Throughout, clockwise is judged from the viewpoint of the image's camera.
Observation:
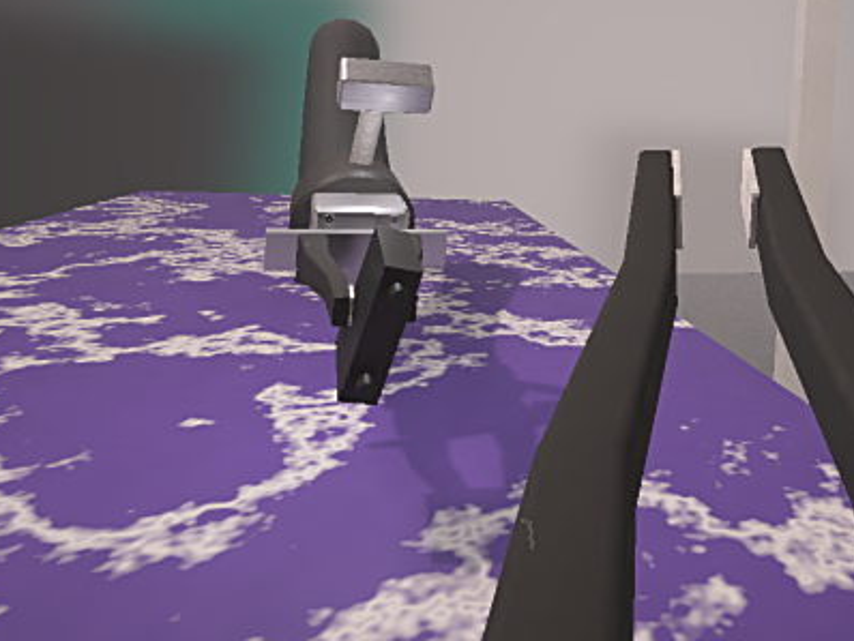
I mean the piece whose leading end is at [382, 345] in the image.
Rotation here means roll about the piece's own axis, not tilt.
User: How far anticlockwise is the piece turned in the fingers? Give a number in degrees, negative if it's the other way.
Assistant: -12
